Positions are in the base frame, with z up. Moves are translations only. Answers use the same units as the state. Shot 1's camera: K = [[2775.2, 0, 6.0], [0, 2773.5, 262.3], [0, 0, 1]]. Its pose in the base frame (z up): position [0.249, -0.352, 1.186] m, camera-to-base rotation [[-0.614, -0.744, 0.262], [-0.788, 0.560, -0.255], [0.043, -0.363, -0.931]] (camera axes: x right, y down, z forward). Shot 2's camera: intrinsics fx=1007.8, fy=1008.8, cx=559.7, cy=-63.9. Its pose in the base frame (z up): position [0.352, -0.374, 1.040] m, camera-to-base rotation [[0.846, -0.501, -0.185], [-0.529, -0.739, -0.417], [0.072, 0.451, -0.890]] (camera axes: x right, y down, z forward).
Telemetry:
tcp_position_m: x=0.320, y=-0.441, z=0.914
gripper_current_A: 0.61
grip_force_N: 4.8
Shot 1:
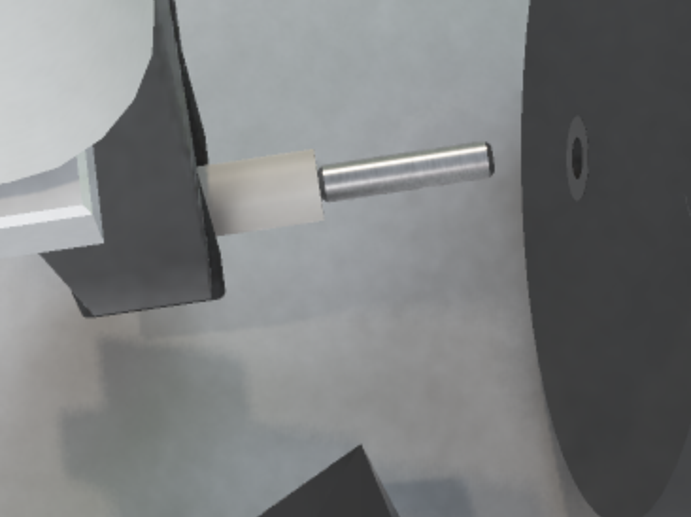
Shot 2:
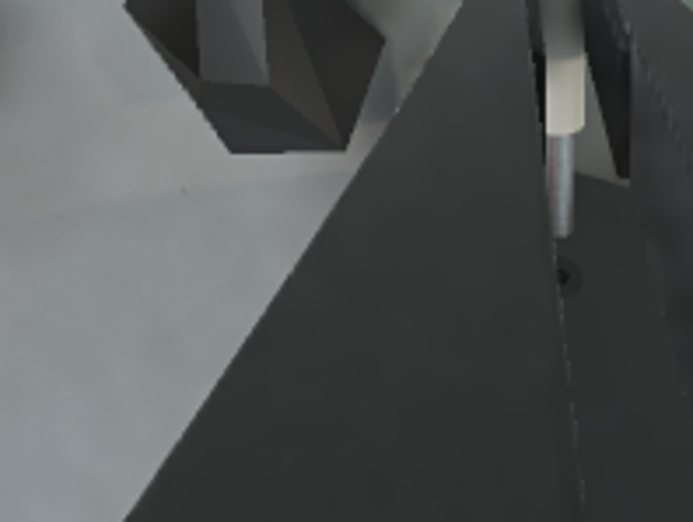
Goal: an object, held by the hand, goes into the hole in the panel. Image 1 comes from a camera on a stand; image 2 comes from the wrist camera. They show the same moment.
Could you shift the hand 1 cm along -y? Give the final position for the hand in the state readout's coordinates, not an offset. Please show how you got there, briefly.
Now at x=0.320, y=-0.441, z=0.914
Move by x=0.000, y=-0.010, z=0.000
x: 0.320 + 0.000 = 0.320
y: -0.441 - 0.010 = -0.451
z: 0.914 + 0.000 = 0.914
Final answer: x=0.320, y=-0.451, z=0.914

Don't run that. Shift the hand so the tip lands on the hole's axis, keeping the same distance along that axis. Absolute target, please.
x=0.320, y=-0.441, z=0.914

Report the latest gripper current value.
0.61 A
